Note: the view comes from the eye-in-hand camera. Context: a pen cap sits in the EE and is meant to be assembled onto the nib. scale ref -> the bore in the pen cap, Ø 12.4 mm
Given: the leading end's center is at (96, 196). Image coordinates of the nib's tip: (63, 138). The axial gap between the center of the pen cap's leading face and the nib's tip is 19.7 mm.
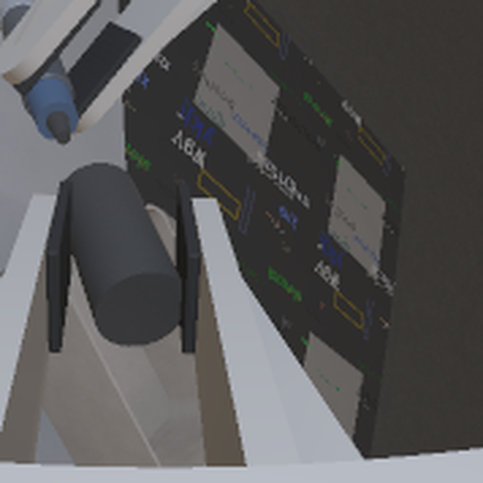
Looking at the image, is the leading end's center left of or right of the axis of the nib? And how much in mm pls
right, 1.9 mm
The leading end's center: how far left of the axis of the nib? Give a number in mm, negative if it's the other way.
-1.9
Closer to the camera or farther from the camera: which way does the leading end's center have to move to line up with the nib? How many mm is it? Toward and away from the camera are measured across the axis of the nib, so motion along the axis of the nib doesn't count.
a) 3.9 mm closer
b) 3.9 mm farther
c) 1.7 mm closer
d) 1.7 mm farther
a
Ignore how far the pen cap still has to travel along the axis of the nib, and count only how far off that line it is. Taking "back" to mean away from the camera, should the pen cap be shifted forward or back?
forward
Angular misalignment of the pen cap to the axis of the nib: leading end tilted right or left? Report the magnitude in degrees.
0 degrees
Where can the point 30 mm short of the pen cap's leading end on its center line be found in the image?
(133, 289)
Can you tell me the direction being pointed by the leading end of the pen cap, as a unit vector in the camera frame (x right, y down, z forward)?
[-0.26, -0.40, 0.88]
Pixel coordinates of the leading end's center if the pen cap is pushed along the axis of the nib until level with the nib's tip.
(77, 149)
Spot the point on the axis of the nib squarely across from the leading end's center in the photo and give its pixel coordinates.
(81, 185)
